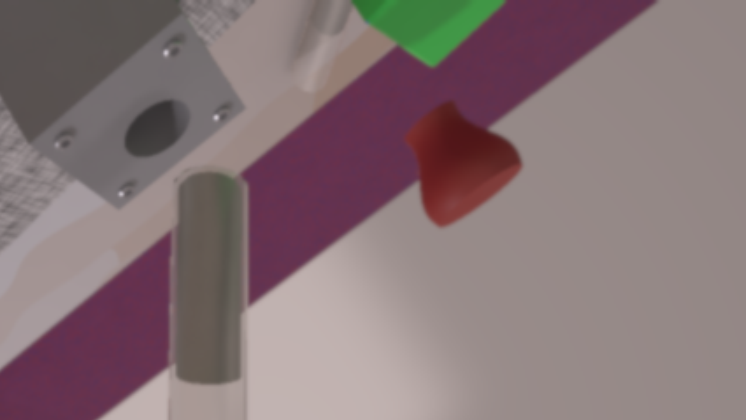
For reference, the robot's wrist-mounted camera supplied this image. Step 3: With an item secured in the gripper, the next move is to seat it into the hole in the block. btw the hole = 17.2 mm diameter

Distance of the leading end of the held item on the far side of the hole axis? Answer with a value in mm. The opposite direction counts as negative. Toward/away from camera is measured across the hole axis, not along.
-10.8
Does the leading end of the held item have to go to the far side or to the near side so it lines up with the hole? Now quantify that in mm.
10.8 mm to the far side
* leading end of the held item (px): (210, 183)
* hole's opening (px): (157, 129)
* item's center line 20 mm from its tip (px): (209, 273)
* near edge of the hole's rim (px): (144, 109)
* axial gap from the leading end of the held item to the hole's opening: 24.3 mm
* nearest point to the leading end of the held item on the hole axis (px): (210, 213)
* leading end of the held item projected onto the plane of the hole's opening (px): (154, 94)
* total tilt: 31°
